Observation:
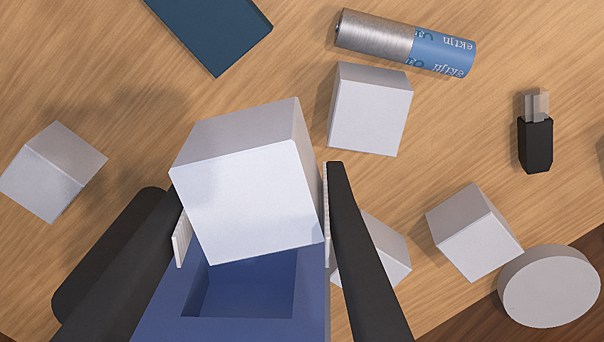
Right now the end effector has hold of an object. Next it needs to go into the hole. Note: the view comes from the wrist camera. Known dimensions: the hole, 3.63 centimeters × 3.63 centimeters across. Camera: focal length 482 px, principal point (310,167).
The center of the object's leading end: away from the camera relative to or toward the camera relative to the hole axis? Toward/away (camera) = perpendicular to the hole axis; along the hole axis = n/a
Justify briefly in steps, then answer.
Leading end at (271,222), hole at (244,280)
Gap along the axis ≈ 29.9 mm
Pushed straight in, it lands at (274,294)
Its miss has a component of 17.3 px toward the camera
Scale that way ≈ 1.94 px/mm
Offset = 17.3 / 1.94 = 8.9 mm
=> Toward

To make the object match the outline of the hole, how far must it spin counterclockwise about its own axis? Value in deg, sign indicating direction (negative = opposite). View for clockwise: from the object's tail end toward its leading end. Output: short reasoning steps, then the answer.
Across its leading end, its midline runs from (222,232) to (321,211)
Matched to the hole, that would run from (223,232) to (321,211)
So it's rolled about 2° counterclockwise
=> -2

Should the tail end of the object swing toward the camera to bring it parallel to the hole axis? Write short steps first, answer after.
If it were straight, the object would be seen about 56° from end-on
It's seen about 59° from end-on
Its tail end leans 59 - 56 = 3° away from the camera, so its leading end points toward the camera
=> Yes

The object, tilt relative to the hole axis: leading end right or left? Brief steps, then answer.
Leading end at (271,222)
30 mm back along its center line: (241,137)
If it were straight, that would be at (267,134)
The difference has a component of 26.4 px left
At about 3.51 px/mm, that's 26.4 / 3.51 = 7.5 mm
Its tail end leans asin(7.5 / 30) = 14° that way, so its leading end points right
=> Right

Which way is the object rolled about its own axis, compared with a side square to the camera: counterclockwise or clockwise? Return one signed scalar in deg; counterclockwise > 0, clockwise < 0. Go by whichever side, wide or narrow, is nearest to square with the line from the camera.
-15
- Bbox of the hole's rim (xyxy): [180, 248, 297, 318]
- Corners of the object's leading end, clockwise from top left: (230,205), (320,185), (322,242), (213,265)
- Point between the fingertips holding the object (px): (265,174)
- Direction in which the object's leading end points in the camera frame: [0.25, 0.86, 0.45]
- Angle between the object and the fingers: 92°
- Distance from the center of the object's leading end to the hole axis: 13.6 mm
